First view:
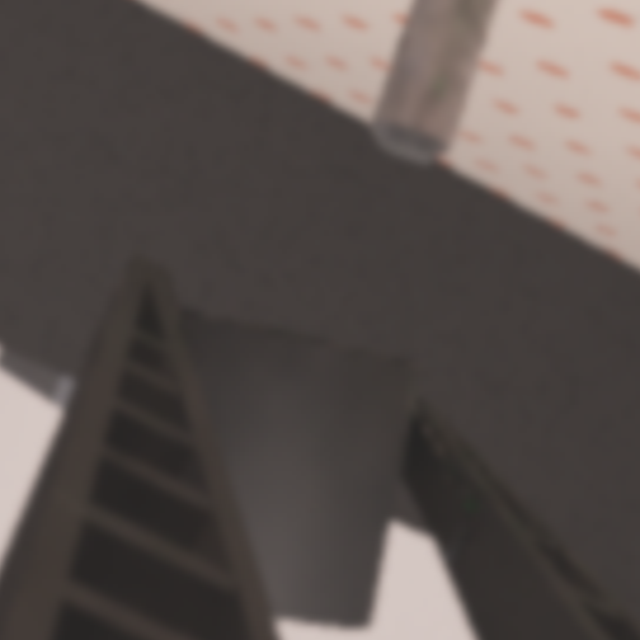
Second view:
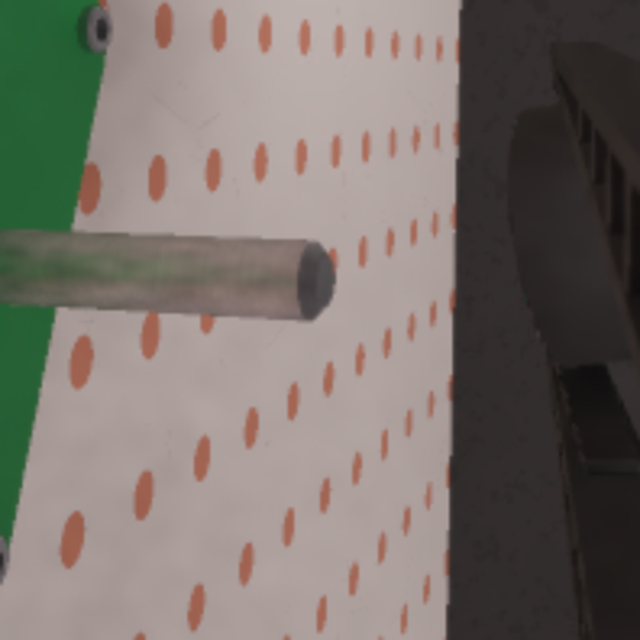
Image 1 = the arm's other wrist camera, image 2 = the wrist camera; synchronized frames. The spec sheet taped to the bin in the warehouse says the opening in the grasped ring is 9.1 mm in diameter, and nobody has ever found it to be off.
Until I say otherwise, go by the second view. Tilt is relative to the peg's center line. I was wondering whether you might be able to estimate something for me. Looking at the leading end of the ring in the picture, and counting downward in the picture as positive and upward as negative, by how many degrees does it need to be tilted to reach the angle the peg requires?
-9°

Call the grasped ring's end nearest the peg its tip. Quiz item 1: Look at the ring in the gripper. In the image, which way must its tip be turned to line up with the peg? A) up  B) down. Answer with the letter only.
A

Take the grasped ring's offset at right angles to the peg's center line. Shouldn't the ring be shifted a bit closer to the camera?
Yes

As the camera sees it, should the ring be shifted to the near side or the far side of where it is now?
the near side

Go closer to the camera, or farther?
Closer.

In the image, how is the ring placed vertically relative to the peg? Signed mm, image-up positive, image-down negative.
+5 mm
